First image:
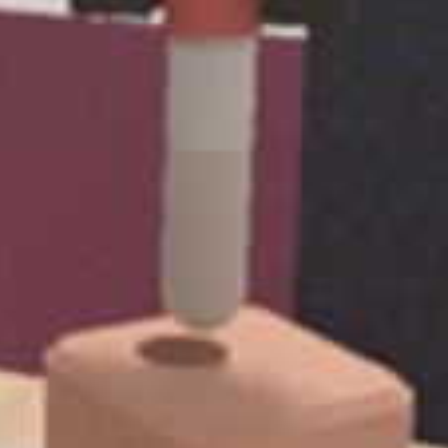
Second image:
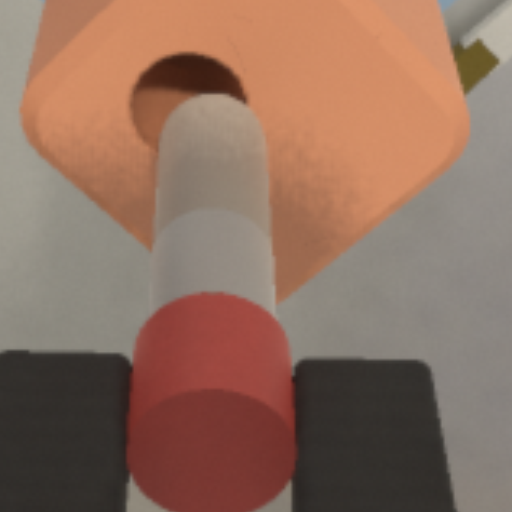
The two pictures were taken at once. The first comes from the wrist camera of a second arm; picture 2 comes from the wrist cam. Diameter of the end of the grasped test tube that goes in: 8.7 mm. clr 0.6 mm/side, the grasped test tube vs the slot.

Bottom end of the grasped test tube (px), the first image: (201, 328)
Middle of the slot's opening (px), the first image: (181, 349)
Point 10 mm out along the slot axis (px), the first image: (184, 260)
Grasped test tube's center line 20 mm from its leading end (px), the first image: (208, 148)
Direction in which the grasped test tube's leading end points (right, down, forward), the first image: [0.00, 0.97, 0.23]
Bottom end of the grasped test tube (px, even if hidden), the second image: (212, 123)
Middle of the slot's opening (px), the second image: (188, 110)
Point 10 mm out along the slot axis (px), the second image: (186, 167)
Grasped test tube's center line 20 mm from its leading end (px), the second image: (212, 253)
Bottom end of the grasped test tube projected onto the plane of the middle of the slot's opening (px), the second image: (213, 109)
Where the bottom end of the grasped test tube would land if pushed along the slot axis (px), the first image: (201, 351)
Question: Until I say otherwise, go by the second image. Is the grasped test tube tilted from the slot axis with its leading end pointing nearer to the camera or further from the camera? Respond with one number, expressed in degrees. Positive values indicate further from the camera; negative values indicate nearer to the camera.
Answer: -1
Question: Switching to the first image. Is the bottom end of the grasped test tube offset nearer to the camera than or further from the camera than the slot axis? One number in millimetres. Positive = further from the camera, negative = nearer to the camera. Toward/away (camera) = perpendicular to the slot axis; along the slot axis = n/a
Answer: -0.2
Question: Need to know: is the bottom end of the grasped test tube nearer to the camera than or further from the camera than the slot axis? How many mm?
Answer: 0.2 mm nearer
